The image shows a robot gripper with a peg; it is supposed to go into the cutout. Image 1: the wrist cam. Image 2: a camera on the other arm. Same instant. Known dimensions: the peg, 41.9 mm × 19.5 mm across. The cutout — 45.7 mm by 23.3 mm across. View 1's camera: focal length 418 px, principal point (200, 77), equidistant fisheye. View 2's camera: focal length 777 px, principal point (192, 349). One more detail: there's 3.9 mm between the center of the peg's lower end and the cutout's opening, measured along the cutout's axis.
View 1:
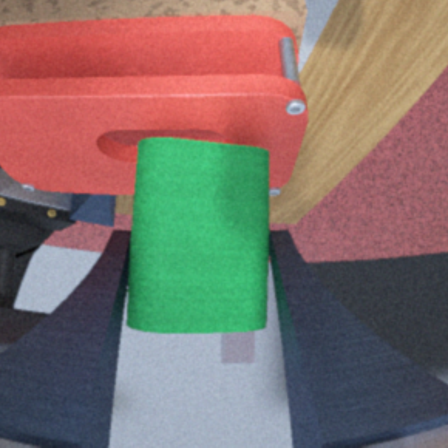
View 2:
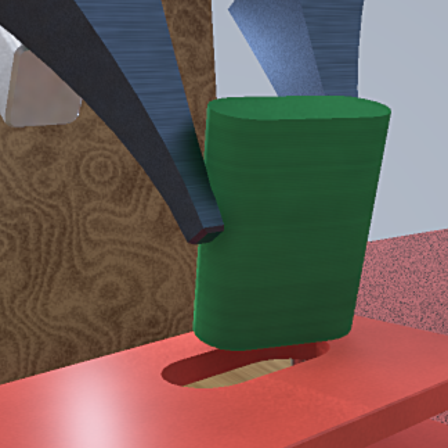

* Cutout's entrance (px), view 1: (164, 147)
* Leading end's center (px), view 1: (205, 149)
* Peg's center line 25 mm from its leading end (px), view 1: (202, 230)
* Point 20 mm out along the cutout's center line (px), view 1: (160, 204)
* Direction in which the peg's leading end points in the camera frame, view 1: [0.04, -0.92, 0.39]
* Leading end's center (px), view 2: (273, 326)
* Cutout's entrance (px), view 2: (247, 358)
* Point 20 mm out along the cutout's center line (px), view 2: (243, 276)
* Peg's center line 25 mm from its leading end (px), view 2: (284, 233)
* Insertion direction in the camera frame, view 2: [0.07, 0.95, 0.30]
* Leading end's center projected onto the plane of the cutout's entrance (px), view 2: (273, 340)
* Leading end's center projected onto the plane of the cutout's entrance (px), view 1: (205, 138)
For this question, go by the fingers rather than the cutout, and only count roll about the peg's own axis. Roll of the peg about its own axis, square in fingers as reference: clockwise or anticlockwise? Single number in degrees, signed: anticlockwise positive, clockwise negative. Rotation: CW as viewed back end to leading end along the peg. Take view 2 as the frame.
-16
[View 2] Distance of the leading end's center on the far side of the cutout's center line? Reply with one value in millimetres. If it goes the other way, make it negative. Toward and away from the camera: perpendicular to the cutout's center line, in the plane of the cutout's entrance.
13.4
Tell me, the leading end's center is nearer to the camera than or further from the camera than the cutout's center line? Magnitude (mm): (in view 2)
Further, 13.4 mm
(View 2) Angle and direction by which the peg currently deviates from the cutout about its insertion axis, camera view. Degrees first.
19° clockwise
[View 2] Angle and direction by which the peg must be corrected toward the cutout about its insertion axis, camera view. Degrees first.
19° counterclockwise
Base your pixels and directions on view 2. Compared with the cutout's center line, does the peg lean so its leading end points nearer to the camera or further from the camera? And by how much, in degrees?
Further, 13°
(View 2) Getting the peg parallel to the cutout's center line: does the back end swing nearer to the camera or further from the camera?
Further
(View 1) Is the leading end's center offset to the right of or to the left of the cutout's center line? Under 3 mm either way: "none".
Right
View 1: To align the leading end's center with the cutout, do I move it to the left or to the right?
Left
